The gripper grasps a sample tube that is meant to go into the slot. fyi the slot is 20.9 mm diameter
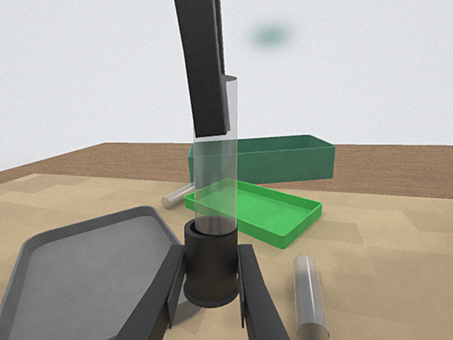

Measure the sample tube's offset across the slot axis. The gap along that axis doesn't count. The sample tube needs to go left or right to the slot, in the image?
Left
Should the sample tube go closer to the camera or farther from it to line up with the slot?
Farther
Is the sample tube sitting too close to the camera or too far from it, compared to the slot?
Too close
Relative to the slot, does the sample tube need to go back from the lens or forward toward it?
Back from the lens, 2 mm.
